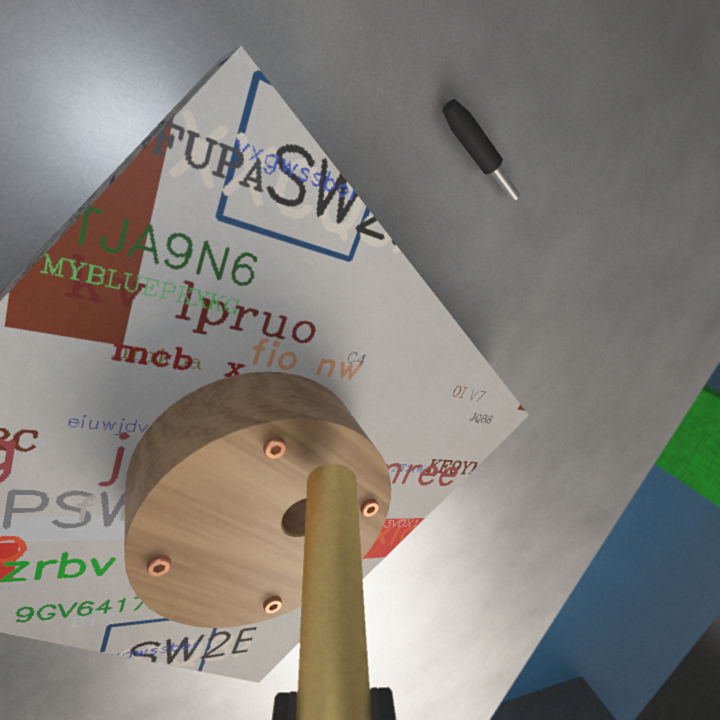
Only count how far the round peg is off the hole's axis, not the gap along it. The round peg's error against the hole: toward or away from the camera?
Toward
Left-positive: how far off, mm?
-10.8 mm
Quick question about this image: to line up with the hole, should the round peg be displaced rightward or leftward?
It should be displaced leftward.
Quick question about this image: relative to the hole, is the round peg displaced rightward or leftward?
It's displaced rightward.
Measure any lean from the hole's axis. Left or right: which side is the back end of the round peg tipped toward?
Left
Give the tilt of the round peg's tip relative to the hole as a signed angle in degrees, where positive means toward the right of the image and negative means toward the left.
+21°
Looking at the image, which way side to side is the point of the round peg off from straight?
Right
